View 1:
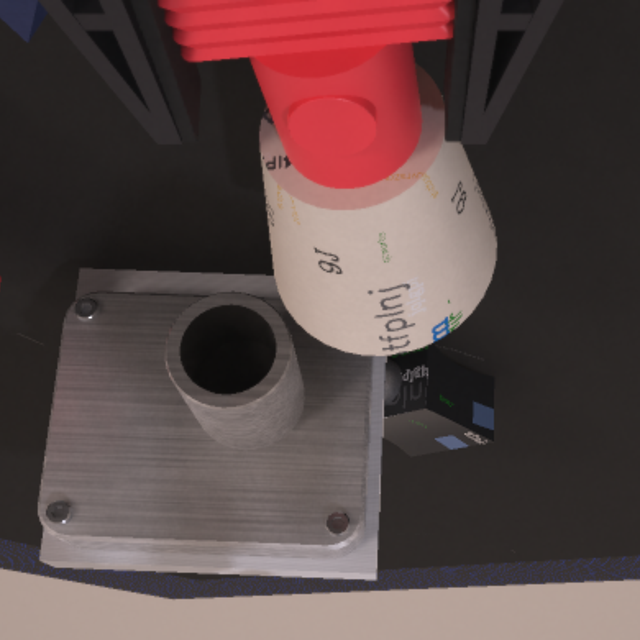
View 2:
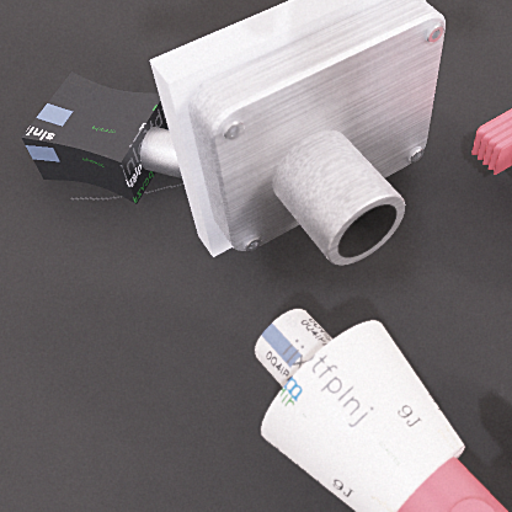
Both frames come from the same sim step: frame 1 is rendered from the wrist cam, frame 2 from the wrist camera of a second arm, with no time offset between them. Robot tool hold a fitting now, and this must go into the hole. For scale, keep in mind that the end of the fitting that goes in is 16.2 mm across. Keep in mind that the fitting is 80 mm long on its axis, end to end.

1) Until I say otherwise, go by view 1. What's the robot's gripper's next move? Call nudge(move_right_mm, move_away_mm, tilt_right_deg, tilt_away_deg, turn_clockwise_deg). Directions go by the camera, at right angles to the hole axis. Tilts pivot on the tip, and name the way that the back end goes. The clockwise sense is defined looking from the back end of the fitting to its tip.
nudge(-32.6, -0.2, 7, -2, 0)
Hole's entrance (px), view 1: (228, 349)
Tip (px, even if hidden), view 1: (395, 297)
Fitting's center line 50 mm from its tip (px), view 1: (349, 117)
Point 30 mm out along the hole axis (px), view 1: (194, 272)
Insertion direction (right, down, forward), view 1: [-0.01, 0.24, 0.97]
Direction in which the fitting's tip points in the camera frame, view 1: [0.12, 0.25, 0.96]
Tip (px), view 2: (280, 332)
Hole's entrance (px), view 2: (367, 231)
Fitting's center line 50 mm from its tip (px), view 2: (429, 494)
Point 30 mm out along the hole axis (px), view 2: (444, 319)
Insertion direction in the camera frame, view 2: [-0.55, -0.67, 0.50]
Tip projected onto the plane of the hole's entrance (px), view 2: (263, 308)
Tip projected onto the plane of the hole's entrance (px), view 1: (395, 316)
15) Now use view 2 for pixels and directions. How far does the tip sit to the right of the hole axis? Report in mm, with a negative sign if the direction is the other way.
-32.5
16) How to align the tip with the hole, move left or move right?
Right
